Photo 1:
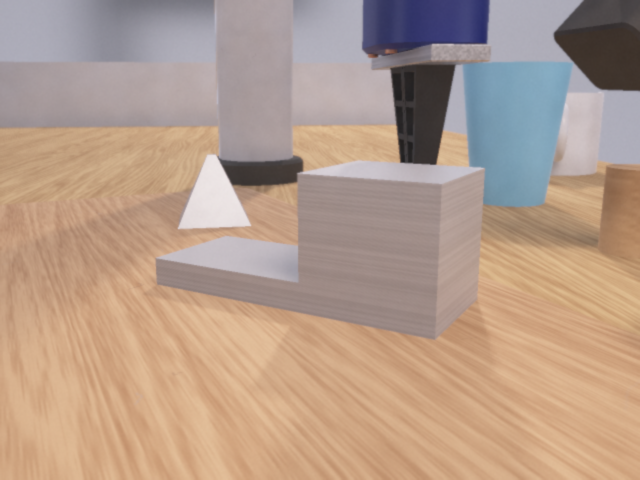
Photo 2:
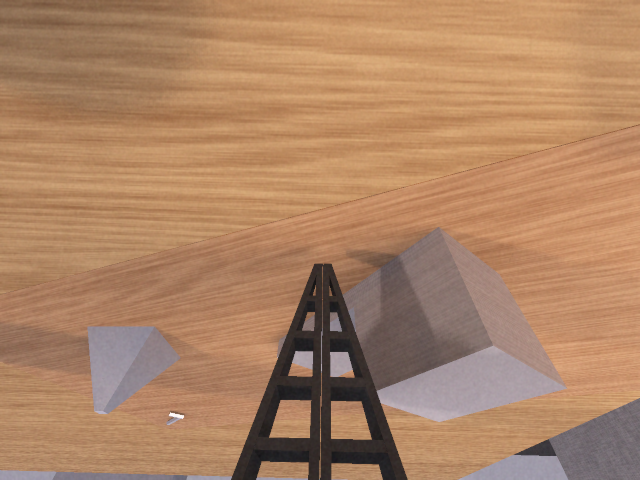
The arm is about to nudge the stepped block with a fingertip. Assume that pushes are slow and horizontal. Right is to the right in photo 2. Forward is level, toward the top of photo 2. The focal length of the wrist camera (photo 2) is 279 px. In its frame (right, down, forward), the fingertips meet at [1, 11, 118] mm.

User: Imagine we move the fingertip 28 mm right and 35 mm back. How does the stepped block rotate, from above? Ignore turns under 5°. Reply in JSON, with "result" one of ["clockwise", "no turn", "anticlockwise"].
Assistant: {"result": "anticlockwise"}

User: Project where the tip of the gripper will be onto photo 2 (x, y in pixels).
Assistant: [377, 314]
